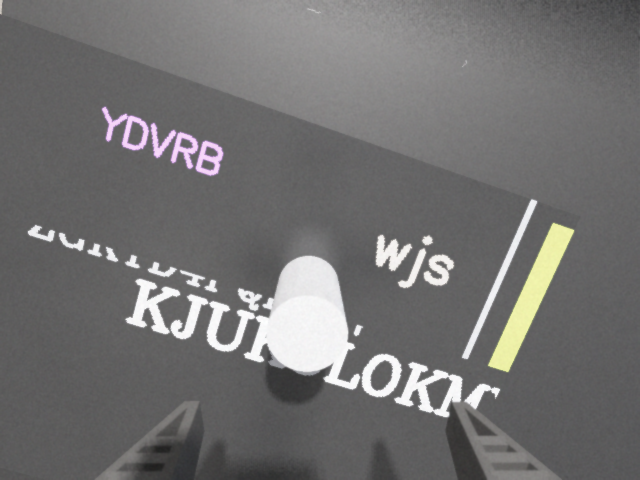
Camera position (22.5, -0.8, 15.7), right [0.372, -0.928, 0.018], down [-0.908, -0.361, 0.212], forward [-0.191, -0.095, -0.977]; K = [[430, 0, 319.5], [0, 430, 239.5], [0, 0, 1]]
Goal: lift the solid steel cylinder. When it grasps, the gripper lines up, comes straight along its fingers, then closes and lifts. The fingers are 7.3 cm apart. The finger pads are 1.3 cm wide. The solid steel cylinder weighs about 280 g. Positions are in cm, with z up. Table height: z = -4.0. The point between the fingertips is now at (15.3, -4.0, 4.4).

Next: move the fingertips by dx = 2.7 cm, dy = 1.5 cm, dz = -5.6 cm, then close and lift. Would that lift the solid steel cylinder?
Yes

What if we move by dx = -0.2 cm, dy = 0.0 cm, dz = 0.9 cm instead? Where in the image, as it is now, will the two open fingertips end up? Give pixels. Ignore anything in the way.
(191, 443) and (454, 442)

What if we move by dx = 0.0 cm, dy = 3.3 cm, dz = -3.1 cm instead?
(136, 334) and (340, 335)

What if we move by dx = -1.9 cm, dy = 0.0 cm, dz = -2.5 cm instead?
(202, 418) and (404, 418)
